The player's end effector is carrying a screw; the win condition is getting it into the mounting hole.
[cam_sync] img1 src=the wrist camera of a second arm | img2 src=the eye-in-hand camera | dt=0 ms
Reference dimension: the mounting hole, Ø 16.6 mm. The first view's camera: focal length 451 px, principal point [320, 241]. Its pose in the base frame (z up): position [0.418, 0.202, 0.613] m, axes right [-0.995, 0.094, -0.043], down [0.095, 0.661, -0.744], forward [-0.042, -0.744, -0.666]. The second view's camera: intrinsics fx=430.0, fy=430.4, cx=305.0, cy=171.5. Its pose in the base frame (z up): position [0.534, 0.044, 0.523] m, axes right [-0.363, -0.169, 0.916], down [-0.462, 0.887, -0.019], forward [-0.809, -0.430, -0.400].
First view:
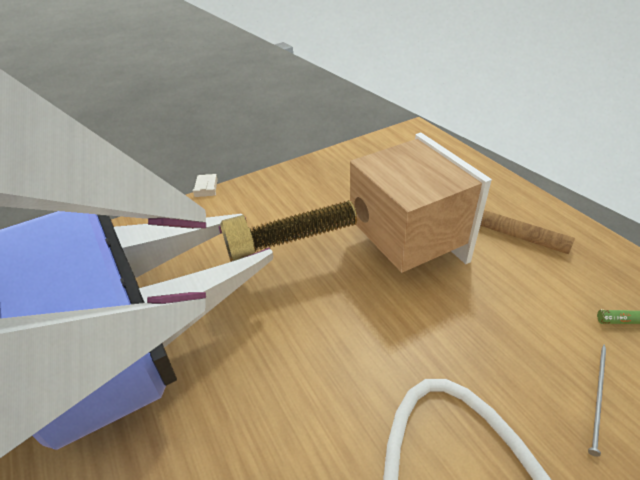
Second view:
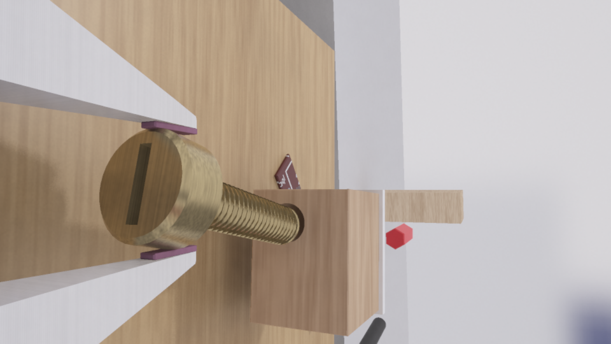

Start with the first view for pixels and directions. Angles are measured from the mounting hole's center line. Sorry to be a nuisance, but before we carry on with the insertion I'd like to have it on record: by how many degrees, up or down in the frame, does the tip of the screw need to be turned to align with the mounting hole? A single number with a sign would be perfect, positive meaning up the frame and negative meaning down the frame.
+5°

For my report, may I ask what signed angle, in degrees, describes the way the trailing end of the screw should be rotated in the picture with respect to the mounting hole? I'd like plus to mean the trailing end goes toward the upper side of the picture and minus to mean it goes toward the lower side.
-5°

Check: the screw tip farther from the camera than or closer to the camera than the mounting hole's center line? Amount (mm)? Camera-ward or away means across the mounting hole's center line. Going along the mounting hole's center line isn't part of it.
closer, 2 mm

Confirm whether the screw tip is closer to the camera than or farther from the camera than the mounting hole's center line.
closer

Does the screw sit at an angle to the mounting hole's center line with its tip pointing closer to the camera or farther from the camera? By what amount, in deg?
closer, 8°

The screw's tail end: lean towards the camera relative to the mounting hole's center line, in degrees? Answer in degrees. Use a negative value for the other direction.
-8

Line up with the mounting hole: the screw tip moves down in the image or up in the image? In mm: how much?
down, 1 mm
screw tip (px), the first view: [352, 212]
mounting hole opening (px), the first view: [361, 210]
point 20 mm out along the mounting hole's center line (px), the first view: [333, 220]
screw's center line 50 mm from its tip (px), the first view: [272, 234]
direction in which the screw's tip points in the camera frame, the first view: [0.95, -0.26, 0.19]
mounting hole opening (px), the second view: [286, 222]
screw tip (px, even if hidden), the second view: [282, 225]
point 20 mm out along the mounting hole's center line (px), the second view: [263, 224]
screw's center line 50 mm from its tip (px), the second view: [206, 203]
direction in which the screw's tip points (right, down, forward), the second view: [0.42, 0.25, 0.87]
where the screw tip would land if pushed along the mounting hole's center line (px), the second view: [290, 225]
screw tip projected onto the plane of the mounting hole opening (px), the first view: [362, 208]

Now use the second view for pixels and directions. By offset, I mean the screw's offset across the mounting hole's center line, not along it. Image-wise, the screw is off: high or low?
Low

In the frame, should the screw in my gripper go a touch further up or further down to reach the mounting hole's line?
up
